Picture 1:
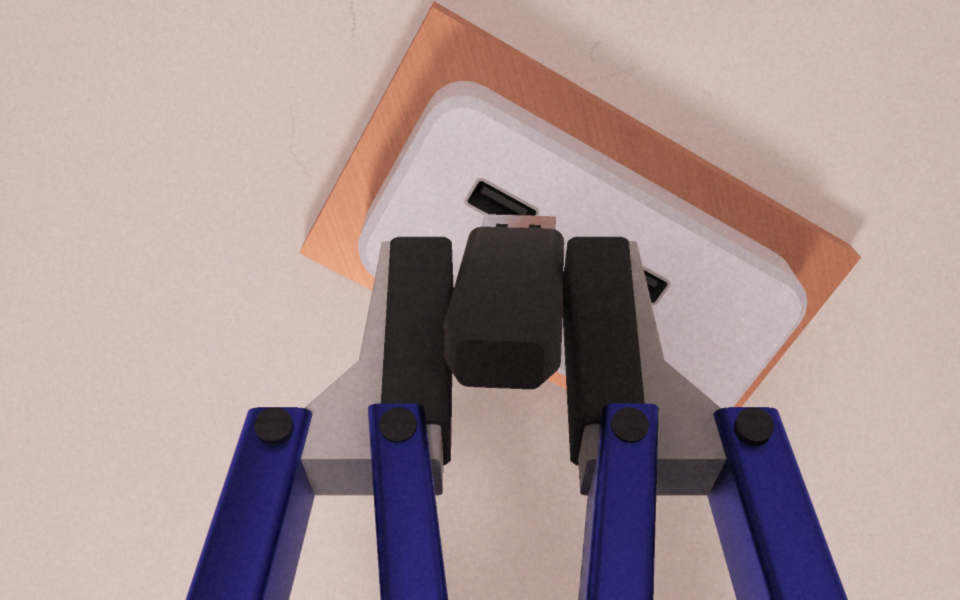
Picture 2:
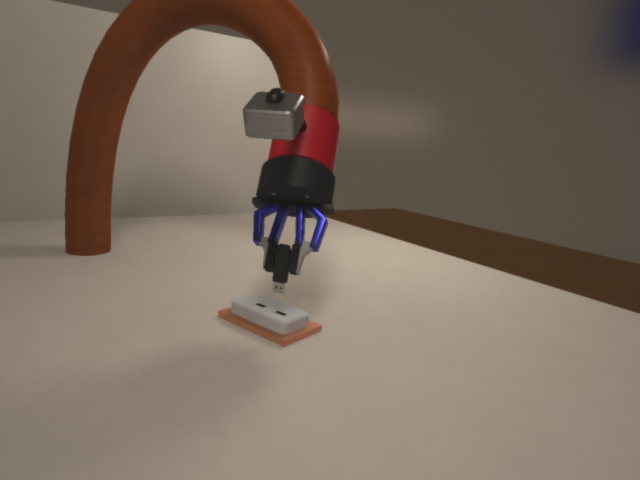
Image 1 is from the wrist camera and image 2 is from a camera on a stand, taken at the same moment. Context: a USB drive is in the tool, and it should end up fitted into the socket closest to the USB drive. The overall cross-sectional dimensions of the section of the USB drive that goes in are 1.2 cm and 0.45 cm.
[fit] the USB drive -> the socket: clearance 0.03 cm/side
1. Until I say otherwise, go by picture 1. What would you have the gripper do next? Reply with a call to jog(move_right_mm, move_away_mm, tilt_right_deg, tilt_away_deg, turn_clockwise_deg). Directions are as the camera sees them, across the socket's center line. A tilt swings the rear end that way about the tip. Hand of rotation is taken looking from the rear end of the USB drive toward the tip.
jog(-2.8, 5.0, 5, 3, 30)
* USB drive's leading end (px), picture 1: (519, 227)
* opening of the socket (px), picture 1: (502, 206)
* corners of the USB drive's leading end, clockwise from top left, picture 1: (483, 213), (556, 215), (555, 241), (483, 239)
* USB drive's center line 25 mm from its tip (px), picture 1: (511, 285)
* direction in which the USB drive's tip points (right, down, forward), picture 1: [0.08, -0.39, 0.92]
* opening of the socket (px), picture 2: (280, 313)
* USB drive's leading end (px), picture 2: (278, 292)
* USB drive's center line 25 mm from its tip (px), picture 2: (281, 269)
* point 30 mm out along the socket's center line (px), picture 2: (282, 285)
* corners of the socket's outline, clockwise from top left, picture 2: (274, 312), (278, 311), (287, 314), (283, 315)
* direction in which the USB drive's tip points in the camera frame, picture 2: [-0.14, 0.95, 0.26]
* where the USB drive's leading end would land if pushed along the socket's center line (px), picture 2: (277, 314)
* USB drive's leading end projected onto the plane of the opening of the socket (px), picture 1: (515, 180)
